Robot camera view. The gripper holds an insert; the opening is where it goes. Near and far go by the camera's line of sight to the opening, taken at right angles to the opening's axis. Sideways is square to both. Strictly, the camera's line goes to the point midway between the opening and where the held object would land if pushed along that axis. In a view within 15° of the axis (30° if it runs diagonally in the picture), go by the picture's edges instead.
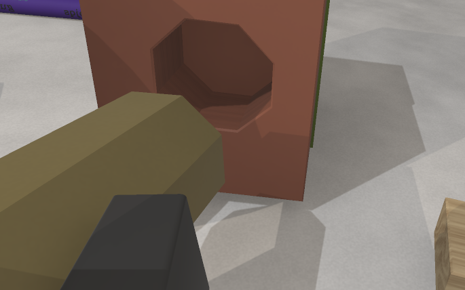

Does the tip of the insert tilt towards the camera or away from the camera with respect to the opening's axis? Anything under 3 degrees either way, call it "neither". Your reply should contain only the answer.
neither

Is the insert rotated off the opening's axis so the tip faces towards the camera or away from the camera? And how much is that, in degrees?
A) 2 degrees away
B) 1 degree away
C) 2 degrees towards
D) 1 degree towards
A

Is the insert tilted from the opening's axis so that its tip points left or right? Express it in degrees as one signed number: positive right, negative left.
11

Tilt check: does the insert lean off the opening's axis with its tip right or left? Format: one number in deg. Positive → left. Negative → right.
-11

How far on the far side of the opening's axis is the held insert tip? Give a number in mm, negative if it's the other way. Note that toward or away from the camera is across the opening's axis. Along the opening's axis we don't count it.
6.6
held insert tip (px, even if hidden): [167, 150]
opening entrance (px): [212, 79]
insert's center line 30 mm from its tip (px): [52, 246]
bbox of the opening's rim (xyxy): [152, 21, 272, 130]
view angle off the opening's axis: 31 degrees

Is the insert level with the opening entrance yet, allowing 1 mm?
no
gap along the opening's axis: 23.5 mm
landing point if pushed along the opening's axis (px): [201, 97]
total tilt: 12 degrees
